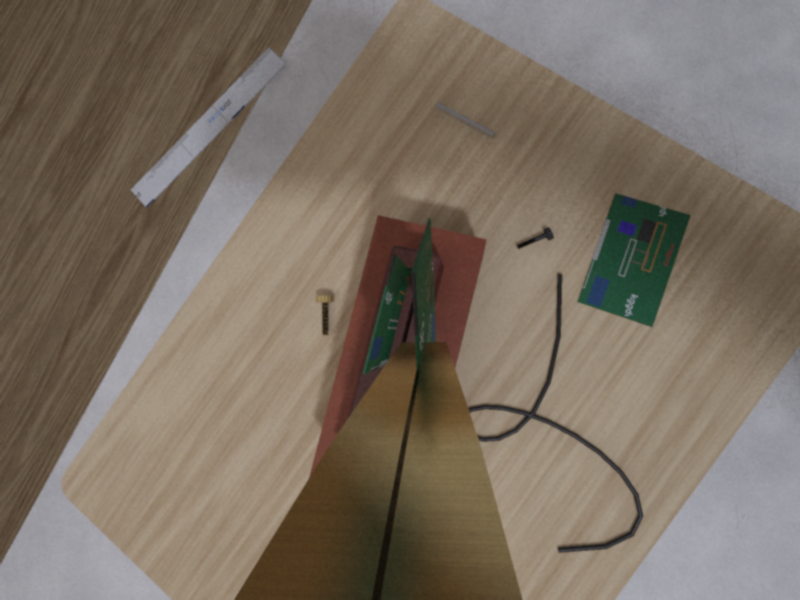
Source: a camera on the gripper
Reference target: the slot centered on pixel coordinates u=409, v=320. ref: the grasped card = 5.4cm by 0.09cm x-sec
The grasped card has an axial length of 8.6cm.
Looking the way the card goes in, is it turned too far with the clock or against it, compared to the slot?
Against it
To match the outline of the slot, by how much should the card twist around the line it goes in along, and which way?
Clockwise, 15°.
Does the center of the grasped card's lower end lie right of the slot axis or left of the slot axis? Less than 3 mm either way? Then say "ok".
right
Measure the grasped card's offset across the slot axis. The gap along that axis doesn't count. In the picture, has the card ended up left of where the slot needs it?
No
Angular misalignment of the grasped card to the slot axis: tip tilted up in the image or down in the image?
up
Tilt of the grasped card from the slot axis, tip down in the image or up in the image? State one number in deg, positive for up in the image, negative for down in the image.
22
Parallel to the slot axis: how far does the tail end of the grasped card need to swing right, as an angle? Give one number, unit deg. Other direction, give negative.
-2
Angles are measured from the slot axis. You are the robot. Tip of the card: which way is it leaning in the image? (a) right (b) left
b
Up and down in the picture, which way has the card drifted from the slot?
Up
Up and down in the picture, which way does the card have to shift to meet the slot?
Down
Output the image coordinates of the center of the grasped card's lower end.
(432, 283)
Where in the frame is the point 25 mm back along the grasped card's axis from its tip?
(430, 302)
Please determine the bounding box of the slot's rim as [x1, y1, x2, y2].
[394, 270, 423, 370]
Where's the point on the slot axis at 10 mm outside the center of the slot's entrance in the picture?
(406, 319)
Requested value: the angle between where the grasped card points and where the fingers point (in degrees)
0
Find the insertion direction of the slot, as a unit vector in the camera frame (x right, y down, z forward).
[0.15, 0.09, 0.98]
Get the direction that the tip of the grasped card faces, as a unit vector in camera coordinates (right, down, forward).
[0.11, -0.28, 0.95]
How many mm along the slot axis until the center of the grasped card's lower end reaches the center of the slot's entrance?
Can't tell exactly when looking along the axis: roughly 40 to 66 mm. A side view would settle it.
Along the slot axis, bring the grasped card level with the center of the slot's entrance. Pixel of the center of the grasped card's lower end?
(440, 294)
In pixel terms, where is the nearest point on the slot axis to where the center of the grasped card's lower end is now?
(391, 316)
